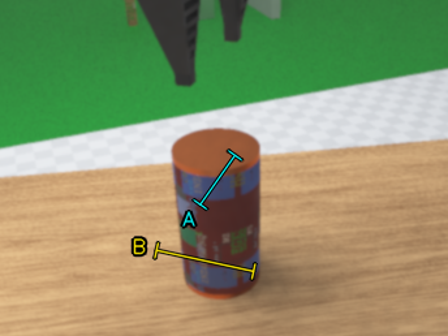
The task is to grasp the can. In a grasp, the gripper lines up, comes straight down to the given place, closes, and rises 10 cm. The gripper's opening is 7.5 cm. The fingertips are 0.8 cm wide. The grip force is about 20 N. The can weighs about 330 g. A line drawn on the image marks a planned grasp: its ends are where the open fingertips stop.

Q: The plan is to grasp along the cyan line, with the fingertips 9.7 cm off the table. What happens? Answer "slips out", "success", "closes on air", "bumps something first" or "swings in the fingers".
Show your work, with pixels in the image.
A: Open fingertips: (200, 204) and (235, 155)
Way in: clear.
The fingers overlap it by 2.5 cm from their tips.
Width at the pads: 6.5 cm
Once gripped, the pads press on it head-on.
Weight: about 330 g
Center of mass: (219, 215), 0.2 cm horizontally from the middle of where it's gripped
The pads can hold that.
Answer: success
